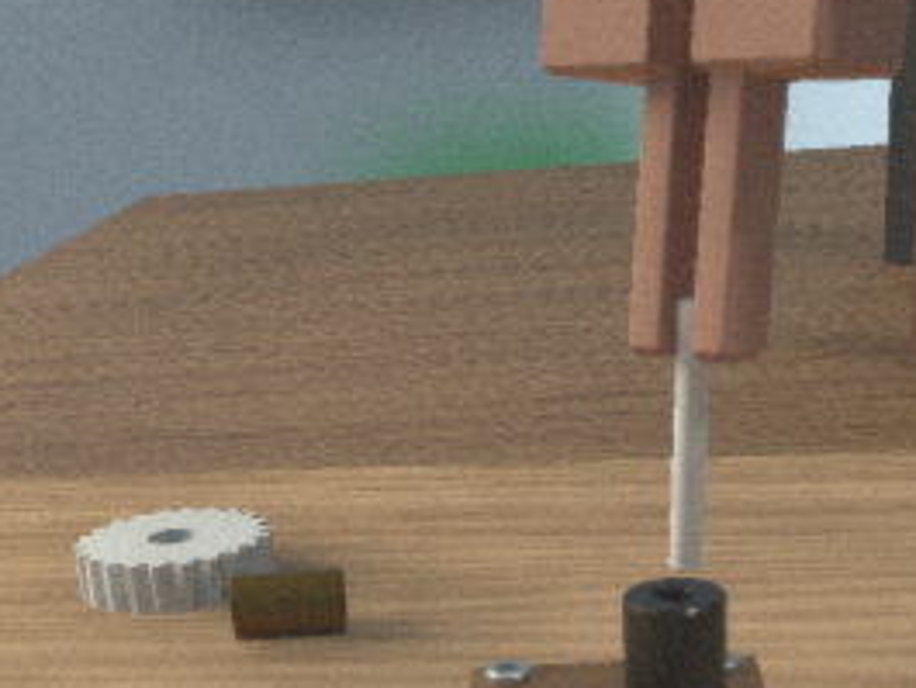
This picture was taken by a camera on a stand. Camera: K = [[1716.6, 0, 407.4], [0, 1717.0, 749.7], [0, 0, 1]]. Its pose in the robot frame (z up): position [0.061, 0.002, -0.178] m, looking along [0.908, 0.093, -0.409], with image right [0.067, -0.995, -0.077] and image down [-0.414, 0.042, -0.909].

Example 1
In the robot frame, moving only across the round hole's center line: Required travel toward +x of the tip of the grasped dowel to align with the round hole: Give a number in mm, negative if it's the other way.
-2.9

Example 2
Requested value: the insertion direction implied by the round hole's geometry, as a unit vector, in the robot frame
[0.00, 0.00, -1.00]

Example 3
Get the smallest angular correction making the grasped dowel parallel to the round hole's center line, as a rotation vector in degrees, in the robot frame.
[-3, 2, 0]

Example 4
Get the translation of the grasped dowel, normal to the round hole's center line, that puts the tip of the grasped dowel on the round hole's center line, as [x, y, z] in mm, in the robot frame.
[-2.9, 1.6, 0.0]

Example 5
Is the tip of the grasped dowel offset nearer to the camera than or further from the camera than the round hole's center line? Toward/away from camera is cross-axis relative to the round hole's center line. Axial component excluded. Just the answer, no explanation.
Further

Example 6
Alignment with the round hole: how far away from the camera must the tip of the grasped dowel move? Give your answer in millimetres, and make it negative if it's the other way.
-3.0

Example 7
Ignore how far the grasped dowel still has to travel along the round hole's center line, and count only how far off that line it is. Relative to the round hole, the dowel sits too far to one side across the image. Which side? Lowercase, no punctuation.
right

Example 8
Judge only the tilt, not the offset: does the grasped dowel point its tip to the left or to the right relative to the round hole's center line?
Left
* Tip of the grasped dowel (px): (684, 567)
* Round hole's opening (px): (674, 593)
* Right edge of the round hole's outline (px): (695, 592)
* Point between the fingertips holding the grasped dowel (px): (696, 357)
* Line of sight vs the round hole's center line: 71 deg
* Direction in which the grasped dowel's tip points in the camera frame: [0.03, 0.90, 0.44]
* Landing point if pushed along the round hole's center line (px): (685, 585)
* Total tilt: 3 deg
